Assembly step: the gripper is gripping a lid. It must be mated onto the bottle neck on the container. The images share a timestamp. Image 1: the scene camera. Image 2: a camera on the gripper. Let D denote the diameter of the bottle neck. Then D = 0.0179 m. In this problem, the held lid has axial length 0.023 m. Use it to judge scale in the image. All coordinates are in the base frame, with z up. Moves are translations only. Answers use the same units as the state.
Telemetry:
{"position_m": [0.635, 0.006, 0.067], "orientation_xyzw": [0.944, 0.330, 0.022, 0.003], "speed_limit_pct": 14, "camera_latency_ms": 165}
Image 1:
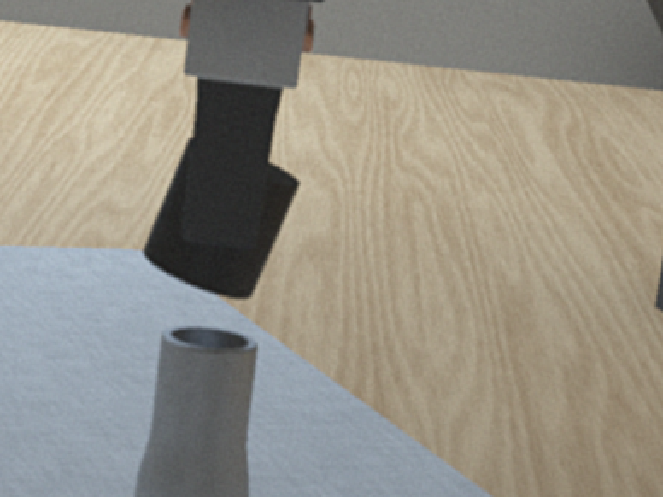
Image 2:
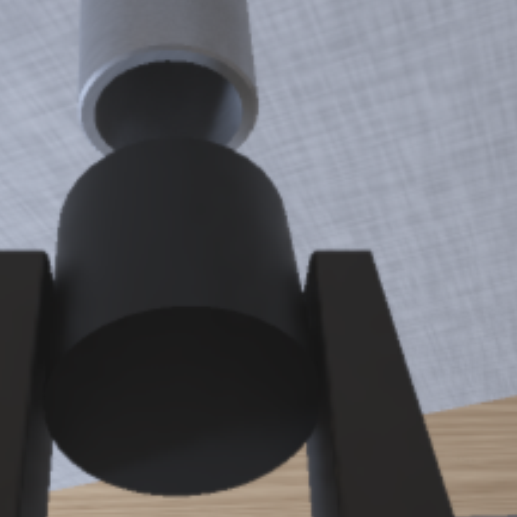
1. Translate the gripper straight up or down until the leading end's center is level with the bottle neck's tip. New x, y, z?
[0.635, 0.006, 0.055]
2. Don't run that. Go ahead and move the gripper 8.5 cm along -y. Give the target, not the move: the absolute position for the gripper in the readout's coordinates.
[0.635, -0.079, 0.067]
